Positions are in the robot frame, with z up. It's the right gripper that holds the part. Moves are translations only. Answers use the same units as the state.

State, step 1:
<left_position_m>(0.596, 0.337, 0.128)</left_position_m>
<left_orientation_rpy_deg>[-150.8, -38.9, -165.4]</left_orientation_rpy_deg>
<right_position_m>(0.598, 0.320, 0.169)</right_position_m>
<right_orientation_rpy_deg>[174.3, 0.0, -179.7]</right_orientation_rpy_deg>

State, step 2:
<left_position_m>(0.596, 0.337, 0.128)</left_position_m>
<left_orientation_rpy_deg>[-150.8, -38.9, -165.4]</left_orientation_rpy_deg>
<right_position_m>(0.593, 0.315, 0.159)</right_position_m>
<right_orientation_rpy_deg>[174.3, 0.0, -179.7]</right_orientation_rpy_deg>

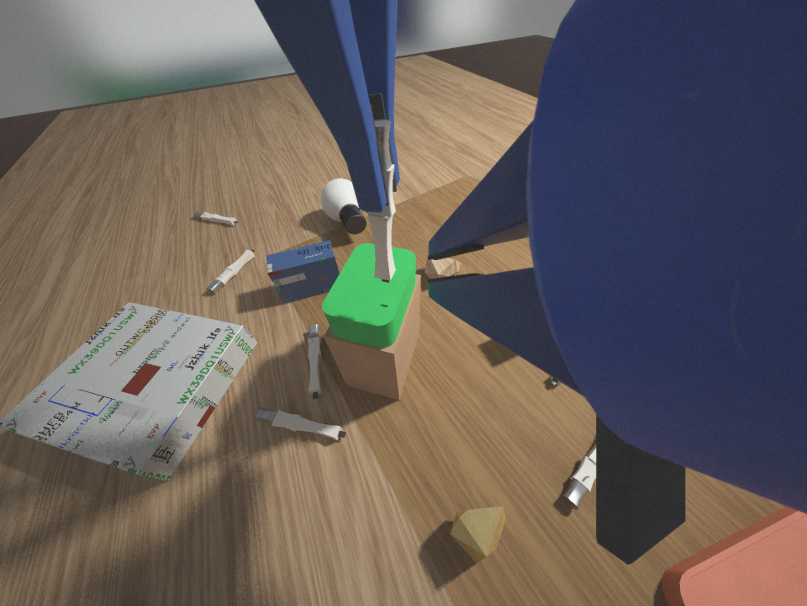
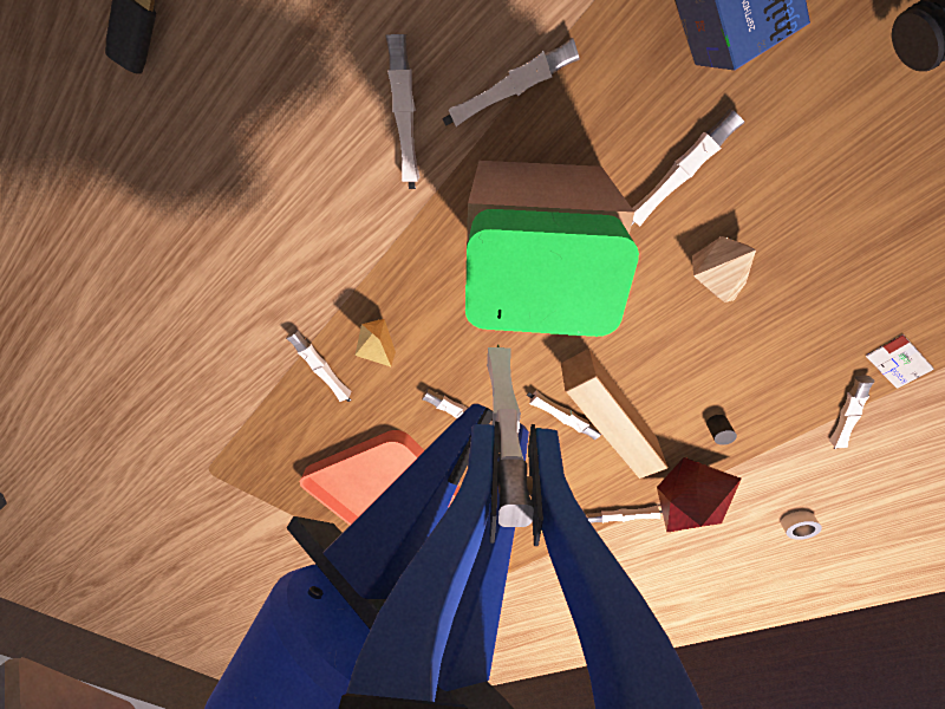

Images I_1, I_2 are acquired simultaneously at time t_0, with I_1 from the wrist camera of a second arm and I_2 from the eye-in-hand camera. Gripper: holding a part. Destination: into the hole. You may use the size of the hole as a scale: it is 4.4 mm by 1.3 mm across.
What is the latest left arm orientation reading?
[-150.8, -38.9, -165.4]
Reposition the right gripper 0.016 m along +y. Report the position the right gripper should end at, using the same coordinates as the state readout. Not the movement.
(0.593, 0.331, 0.159)
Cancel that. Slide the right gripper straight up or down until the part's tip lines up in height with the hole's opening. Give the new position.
(0.593, 0.315, 0.139)
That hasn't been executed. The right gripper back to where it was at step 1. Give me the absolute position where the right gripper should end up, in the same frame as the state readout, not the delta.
(0.598, 0.320, 0.169)
